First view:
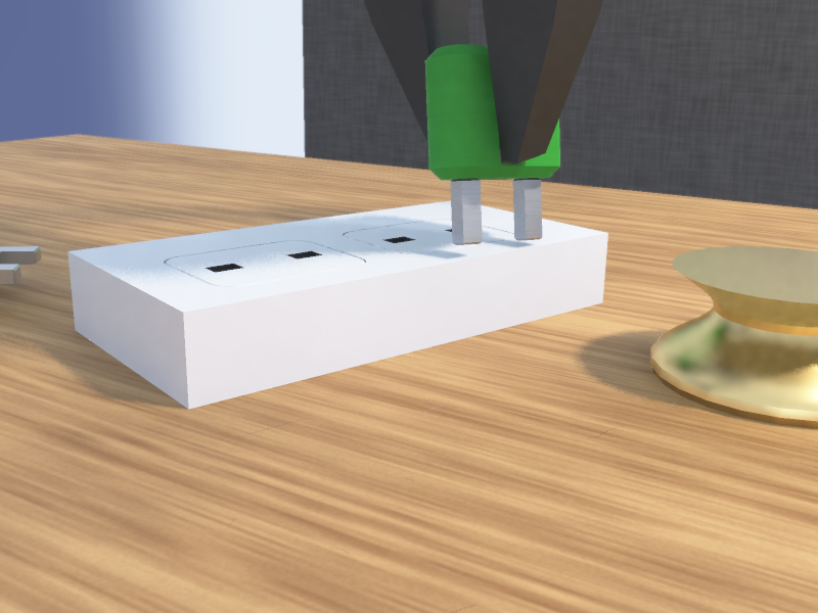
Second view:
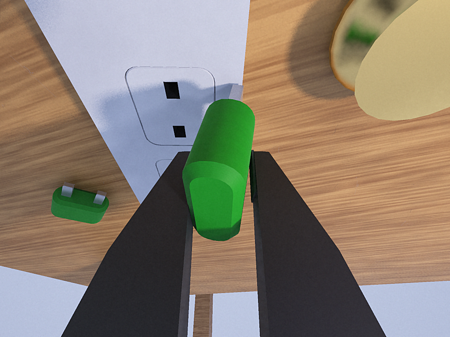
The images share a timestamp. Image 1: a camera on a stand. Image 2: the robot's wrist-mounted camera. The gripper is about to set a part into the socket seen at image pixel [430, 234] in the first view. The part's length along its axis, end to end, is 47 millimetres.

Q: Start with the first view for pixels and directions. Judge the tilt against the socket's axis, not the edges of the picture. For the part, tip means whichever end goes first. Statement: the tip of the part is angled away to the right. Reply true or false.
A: true
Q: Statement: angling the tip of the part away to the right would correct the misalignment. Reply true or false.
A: false
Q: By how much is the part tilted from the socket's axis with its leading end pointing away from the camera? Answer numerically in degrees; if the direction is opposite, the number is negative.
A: -11
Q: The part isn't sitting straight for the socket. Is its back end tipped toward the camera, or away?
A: Away
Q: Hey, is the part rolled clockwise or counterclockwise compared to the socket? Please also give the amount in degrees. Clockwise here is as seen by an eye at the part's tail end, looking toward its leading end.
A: 1 degree counterclockwise
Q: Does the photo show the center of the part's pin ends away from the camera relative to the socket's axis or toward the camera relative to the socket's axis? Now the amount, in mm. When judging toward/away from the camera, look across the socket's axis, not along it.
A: 17.9 mm toward
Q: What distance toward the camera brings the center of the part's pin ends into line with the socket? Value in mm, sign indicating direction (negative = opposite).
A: -17.9
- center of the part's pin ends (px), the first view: [498, 242]
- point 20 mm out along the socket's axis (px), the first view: [432, 161]
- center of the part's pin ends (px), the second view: [236, 115]
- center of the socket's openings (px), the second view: [176, 113]
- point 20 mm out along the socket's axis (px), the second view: [169, 148]
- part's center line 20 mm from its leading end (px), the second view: [228, 149]
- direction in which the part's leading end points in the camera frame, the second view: [0.18, -0.74, 0.65]
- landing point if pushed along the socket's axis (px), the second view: [236, 111]
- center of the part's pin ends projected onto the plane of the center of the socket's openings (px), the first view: [498, 251]
